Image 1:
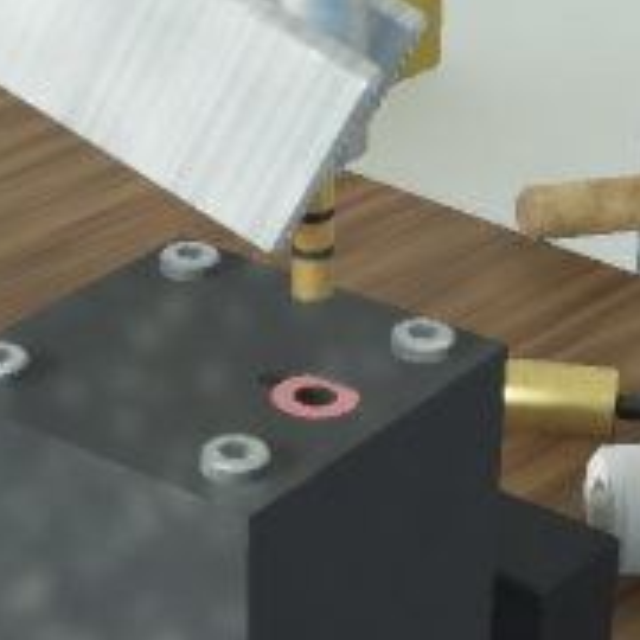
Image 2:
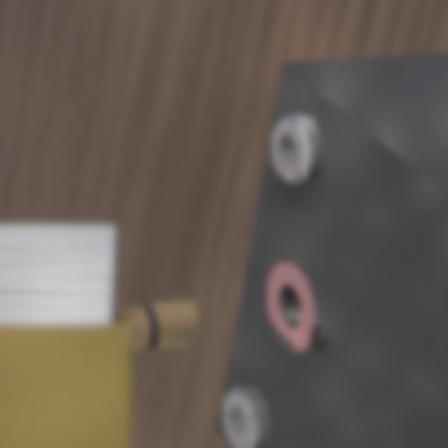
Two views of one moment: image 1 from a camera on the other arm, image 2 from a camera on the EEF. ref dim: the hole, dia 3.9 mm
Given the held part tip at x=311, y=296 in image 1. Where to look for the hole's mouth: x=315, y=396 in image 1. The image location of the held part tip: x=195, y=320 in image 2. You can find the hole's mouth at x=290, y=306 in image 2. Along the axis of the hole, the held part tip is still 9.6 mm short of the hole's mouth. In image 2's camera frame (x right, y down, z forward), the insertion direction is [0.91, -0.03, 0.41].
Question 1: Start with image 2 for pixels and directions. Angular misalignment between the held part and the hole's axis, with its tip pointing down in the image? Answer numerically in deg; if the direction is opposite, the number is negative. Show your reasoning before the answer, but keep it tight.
Tip at x=195, y=320
10 mm back along its center line: x=86, y=334
If it were straight, that would be at x=86, y=336
The difference has a component of 2.1 px up in the image
At about 12.77 px/mm, that's 2.1 / 12.77 = 0.2 mm
Its tail end leans asin(0.2 / 10) = 1° that way, so its tip points down in the image
=> 1
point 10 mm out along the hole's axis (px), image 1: x=318, y=292
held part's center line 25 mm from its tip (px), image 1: x=315, y=20
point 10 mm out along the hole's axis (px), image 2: x=188, y=321
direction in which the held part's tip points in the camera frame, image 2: [0.91, -0.01, 0.41]
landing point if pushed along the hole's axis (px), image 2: x=293, y=306
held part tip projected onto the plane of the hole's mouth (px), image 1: x=309, y=396
